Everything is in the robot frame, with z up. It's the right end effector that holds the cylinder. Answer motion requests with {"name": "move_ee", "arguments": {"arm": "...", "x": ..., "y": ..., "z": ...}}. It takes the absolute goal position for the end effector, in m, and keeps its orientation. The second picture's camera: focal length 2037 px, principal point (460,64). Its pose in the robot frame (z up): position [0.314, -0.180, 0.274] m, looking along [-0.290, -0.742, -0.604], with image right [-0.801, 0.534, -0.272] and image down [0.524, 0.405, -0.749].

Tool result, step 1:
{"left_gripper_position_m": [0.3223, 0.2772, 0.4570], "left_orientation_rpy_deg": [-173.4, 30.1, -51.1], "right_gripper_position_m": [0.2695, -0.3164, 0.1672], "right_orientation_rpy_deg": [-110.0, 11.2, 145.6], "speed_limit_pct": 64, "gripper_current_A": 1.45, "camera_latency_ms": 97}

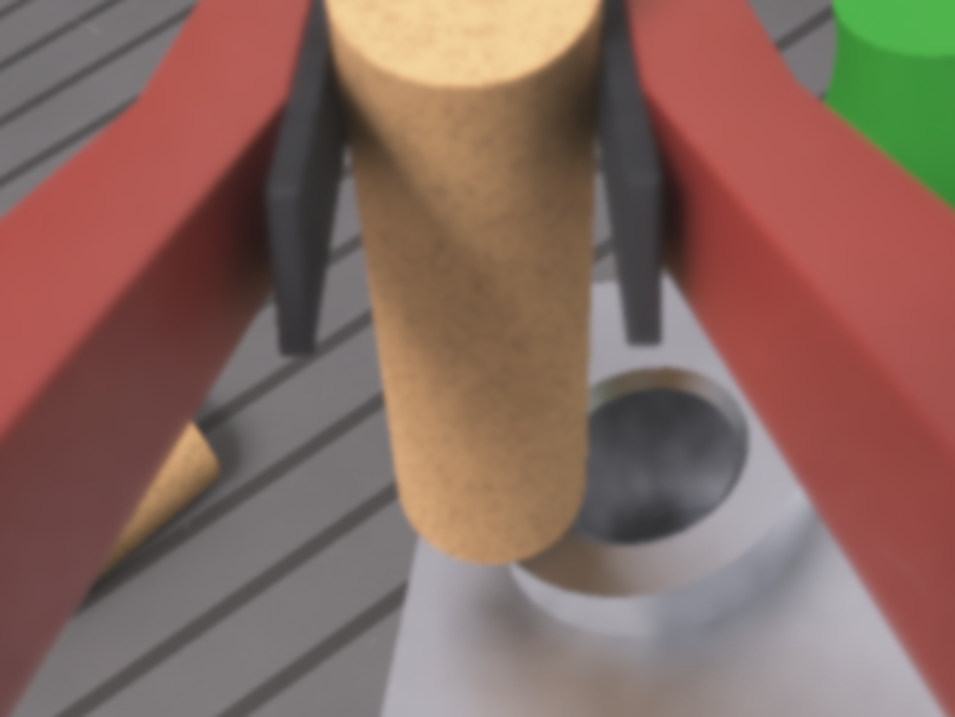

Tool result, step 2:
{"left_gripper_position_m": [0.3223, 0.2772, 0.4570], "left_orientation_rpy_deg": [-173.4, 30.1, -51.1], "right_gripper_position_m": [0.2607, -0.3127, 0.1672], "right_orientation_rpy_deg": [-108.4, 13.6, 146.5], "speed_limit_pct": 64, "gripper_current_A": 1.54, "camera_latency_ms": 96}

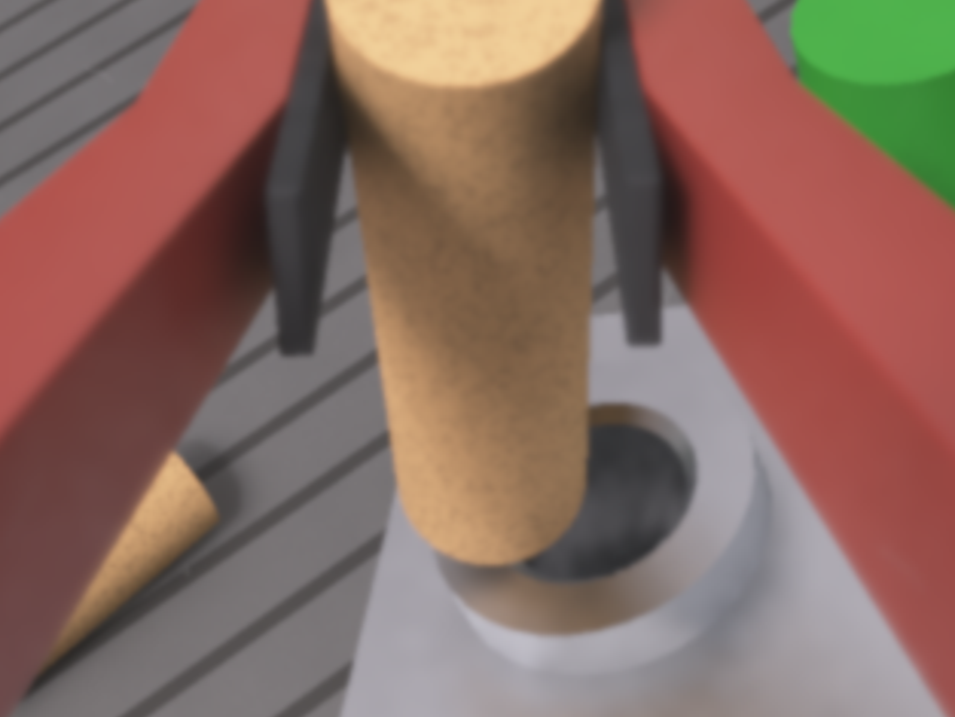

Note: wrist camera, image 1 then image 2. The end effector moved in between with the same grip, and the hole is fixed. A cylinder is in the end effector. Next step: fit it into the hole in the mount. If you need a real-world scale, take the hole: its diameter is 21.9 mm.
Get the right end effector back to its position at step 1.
{"name": "move_ee", "arguments": {"arm": "right", "x": 0.2695, "y": -0.3164, "z": 0.1672}}
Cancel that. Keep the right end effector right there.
{"name": "move_ee", "arguments": {"arm": "right", "x": 0.2607, "y": -0.3127, "z": 0.1672}}
